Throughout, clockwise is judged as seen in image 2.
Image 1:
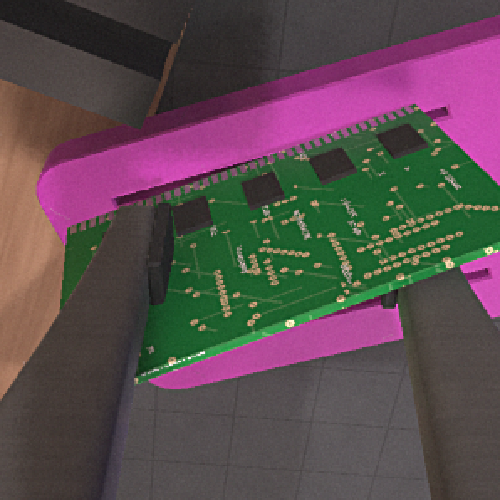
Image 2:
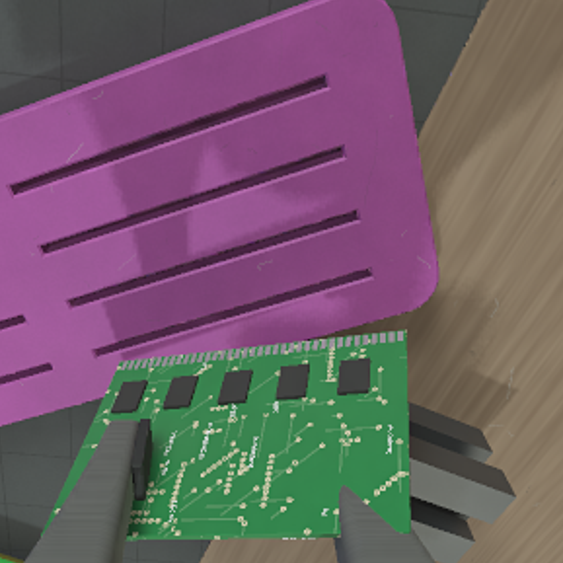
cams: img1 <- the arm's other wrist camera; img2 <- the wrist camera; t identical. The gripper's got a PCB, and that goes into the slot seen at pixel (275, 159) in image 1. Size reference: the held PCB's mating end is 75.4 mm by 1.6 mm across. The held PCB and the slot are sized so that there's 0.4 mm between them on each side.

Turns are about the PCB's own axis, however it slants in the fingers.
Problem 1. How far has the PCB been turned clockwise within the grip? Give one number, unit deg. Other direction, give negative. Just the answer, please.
-17
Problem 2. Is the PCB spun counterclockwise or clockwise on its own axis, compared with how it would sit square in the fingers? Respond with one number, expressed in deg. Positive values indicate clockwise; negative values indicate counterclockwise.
-17
